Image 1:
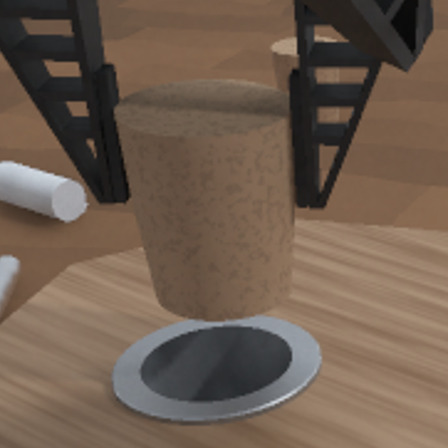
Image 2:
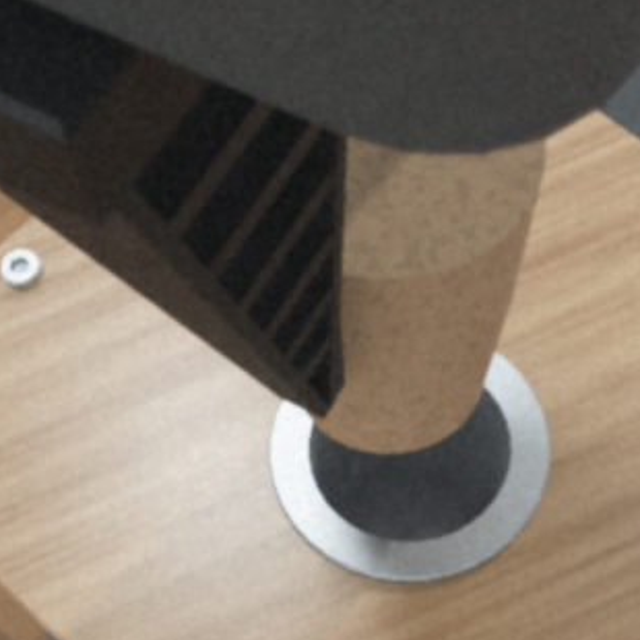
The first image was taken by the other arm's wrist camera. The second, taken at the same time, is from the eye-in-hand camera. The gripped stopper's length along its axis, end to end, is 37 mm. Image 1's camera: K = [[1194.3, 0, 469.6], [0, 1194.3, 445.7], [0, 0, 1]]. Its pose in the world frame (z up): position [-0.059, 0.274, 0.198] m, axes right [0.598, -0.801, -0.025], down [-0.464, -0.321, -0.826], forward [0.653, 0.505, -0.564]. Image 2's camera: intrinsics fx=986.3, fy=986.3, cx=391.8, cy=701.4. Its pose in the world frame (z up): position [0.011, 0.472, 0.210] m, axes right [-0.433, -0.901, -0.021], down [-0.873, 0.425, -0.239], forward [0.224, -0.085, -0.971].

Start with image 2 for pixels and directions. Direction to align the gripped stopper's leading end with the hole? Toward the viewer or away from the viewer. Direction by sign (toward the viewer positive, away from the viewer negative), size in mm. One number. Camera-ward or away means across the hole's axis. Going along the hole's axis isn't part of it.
+5
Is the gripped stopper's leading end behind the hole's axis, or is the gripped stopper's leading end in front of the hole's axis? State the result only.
Behind
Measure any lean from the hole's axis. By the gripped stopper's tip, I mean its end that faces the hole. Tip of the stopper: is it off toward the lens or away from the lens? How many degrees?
Toward the lens, 2°
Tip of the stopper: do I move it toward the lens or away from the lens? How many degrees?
Away from the lens, 2°
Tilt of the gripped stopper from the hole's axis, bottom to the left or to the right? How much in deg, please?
Left, 1 deg
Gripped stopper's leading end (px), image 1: (224,289)
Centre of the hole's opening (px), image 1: (216,361)
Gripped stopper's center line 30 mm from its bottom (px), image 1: (208,141)
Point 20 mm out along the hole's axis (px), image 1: (201,271)
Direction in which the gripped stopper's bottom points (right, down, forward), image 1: [-0.02, 0.83, 0.56]
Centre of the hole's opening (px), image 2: (409,446)
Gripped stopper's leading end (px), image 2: (388,367)
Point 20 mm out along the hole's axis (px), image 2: (408,370)
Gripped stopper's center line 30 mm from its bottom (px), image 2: (387,195)
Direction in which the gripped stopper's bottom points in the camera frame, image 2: [0.00, 0.28, 0.96]
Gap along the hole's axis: 14 mm
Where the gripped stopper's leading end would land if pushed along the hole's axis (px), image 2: (390,419)
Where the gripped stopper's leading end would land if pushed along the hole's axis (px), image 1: (234,350)
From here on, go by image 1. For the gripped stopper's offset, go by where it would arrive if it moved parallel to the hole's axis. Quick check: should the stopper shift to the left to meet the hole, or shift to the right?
It should shift to the left.
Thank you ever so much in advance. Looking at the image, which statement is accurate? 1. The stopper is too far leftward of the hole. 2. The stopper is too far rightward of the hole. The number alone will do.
2
